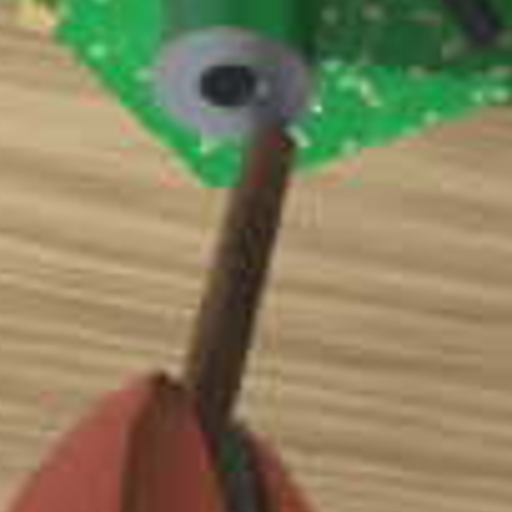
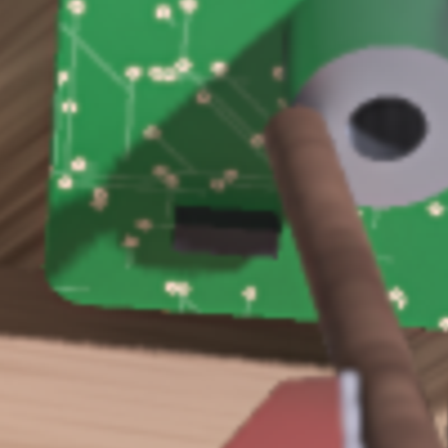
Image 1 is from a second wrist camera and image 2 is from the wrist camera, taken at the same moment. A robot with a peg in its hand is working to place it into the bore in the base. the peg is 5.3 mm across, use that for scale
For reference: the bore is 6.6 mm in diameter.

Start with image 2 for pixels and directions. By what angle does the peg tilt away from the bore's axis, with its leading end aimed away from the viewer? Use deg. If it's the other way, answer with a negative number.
1.3
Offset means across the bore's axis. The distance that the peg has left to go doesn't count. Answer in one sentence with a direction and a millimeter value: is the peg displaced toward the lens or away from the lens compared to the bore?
It is displaced 1.6 mm toward the lens.
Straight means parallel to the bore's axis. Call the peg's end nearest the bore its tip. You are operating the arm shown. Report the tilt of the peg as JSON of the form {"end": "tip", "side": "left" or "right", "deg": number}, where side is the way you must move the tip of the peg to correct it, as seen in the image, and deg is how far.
{"end": "tip", "side": "right", "deg": 8.6}
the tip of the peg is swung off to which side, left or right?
left
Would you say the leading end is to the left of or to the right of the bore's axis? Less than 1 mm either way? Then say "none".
Left
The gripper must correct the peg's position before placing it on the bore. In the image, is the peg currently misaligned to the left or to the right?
To the left
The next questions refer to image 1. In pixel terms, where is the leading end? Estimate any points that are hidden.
[270, 144]
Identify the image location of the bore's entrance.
[231, 86]
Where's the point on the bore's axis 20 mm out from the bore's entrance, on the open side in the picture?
[214, 258]
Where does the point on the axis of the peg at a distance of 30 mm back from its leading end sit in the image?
[207, 391]
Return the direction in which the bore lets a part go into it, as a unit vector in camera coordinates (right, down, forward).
[0.16, -0.77, 0.61]
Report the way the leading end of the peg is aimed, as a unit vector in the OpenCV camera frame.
[0.29, -0.70, 0.65]
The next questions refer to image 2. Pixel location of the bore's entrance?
[386, 128]
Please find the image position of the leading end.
[295, 133]
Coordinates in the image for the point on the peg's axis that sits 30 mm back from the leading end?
[378, 382]
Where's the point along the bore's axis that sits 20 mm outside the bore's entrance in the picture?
[408, 292]
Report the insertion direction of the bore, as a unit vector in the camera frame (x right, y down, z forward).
[0.01, -0.55, 0.83]
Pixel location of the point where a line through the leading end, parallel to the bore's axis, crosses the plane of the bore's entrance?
[294, 121]
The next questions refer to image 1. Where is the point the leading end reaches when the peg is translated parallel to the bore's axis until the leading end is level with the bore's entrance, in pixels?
[271, 131]
